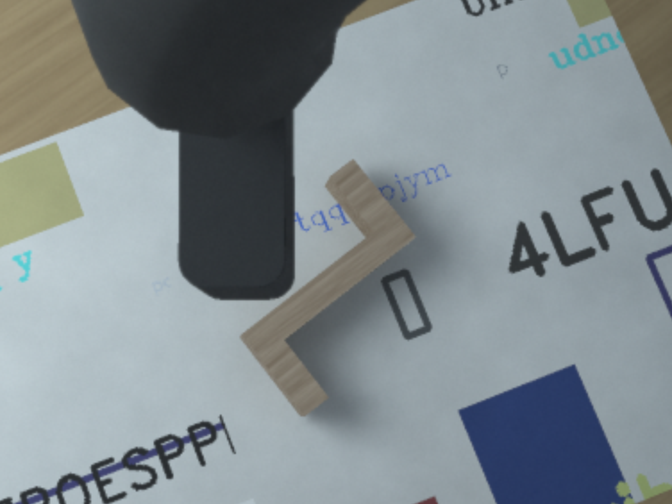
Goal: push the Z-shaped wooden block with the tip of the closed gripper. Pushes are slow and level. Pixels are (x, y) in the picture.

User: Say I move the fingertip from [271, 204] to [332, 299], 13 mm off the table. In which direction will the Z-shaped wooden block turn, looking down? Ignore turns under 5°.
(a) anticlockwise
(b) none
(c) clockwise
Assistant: b
